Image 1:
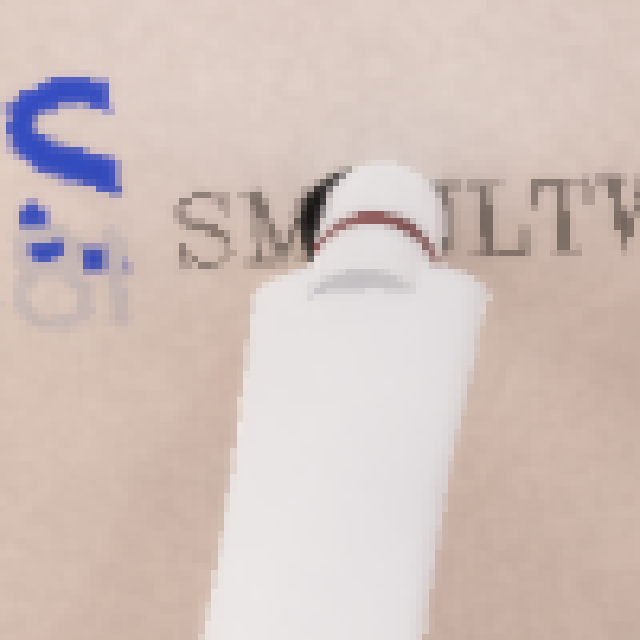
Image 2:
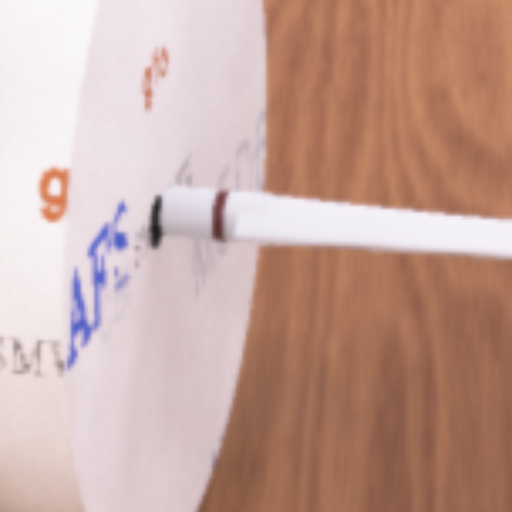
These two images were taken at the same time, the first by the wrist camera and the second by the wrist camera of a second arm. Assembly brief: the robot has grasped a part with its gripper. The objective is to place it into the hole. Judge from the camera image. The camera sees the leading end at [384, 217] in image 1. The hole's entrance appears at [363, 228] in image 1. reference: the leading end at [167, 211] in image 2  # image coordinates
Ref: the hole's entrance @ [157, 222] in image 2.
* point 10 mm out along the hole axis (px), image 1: [347, 317]
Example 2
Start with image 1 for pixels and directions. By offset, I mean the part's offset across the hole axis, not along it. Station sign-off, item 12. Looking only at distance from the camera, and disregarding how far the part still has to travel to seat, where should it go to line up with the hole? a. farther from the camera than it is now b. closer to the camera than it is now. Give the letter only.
a
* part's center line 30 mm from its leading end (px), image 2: [423, 232]
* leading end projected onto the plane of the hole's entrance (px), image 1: [385, 209]
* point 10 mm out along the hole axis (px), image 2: [240, 229]
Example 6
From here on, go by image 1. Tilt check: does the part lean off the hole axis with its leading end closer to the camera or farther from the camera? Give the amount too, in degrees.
0°
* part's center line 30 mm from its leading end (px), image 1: [331, 526]
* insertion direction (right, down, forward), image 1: [0.03, -0.41, 0.91]
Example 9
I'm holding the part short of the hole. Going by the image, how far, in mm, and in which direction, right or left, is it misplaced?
0.9 mm, right
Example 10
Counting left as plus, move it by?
0.9 mm
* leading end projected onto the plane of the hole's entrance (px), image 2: [159, 210]
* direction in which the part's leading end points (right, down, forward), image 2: [-0.96, -0.09, 0.28]
